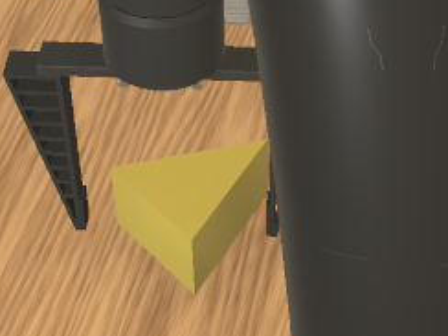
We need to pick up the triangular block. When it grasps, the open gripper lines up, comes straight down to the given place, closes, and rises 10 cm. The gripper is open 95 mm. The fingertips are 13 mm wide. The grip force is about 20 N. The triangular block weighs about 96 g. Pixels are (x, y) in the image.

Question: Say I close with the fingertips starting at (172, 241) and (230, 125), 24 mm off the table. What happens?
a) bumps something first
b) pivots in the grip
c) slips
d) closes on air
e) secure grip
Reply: a
